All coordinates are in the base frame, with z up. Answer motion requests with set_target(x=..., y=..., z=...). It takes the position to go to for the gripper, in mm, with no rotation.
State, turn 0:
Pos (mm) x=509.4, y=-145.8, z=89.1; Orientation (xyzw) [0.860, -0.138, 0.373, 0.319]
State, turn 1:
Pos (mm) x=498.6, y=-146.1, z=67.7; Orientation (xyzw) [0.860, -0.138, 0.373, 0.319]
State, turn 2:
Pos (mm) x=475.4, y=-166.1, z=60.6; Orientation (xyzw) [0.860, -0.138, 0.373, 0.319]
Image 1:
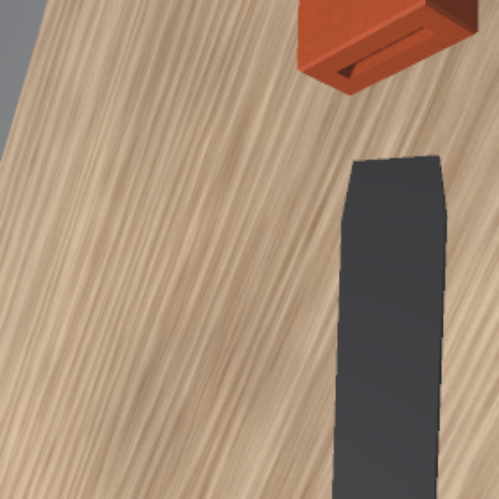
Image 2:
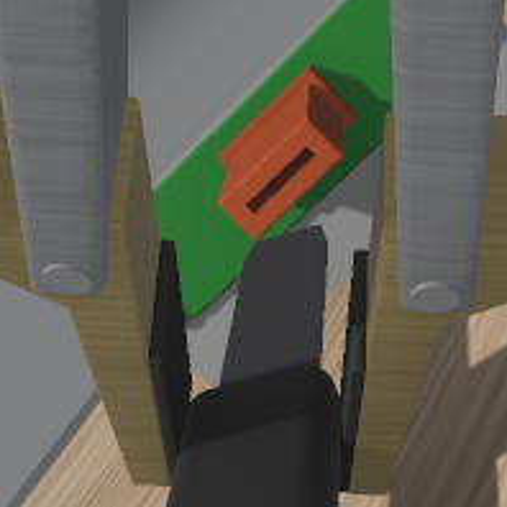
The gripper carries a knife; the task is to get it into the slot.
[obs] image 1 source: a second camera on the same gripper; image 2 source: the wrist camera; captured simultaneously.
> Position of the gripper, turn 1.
x=498.6, y=-146.1, z=67.7
